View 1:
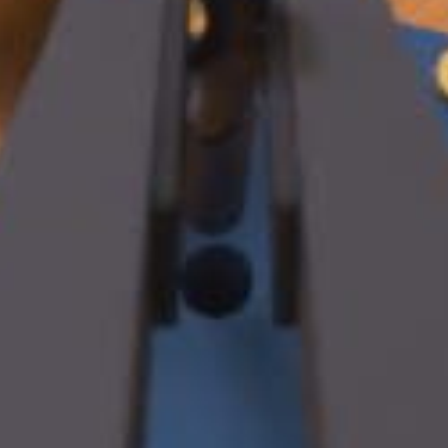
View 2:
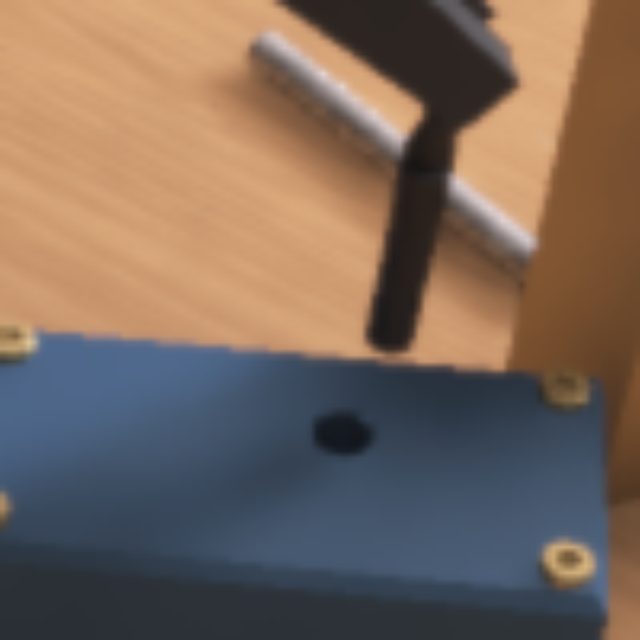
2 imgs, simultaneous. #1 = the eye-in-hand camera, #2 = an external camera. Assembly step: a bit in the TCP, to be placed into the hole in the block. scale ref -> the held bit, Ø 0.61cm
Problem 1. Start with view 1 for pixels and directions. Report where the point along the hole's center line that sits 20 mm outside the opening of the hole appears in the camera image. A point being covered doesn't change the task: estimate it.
(215, 234)
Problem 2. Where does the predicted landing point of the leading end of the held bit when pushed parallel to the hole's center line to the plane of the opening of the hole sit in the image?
(213, 243)
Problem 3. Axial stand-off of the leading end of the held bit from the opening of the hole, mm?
14.9 mm
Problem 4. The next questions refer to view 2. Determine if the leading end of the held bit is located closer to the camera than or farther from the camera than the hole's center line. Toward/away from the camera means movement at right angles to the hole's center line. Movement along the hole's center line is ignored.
Farther
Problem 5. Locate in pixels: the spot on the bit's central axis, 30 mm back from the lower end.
(430, 149)
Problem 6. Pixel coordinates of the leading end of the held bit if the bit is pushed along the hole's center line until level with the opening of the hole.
(372, 428)
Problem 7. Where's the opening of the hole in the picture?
(342, 432)
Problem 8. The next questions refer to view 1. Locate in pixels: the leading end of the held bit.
(212, 206)
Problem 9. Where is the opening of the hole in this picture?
(216, 281)
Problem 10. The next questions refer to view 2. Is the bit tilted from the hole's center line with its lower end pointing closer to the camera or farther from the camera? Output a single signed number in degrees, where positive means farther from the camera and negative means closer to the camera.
+1
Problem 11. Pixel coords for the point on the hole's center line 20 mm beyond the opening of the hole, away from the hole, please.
(363, 314)
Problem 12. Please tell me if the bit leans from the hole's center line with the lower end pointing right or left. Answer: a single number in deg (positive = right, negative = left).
-1
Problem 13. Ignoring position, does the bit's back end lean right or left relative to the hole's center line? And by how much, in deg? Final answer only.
Right, 1 degree
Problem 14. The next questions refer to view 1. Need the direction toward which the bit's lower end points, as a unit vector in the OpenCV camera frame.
[-0.03, 0.37, 0.93]
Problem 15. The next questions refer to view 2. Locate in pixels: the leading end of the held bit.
(388, 340)
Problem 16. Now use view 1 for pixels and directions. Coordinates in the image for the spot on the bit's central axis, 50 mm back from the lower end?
(225, 3)
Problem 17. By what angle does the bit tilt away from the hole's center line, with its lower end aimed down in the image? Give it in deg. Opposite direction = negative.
+1
